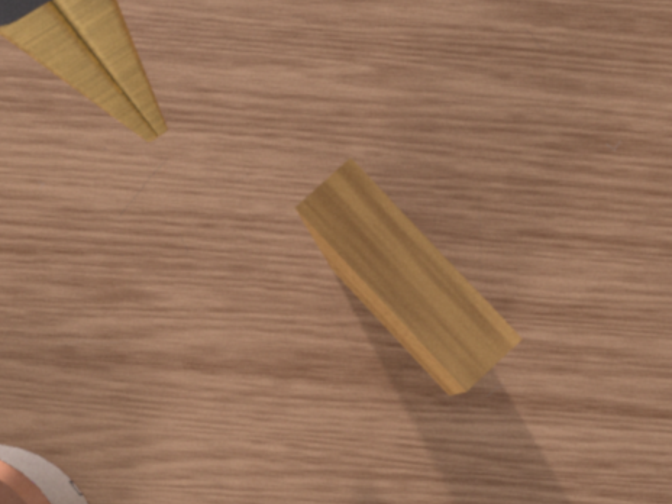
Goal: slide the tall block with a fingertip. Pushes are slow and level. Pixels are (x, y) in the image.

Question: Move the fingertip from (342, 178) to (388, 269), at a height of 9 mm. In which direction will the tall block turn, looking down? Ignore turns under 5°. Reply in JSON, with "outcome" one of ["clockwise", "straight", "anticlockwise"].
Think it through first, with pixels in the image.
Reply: In the image, it goes mostly down.
The center of mass is at (408, 296). Projected to the push's height, it's at (408, 310).
The push's line passes through the center of mass.
Pushing down, through the center of mass, slides it with almost no turn.
Answer: {"outcome": "straight"}
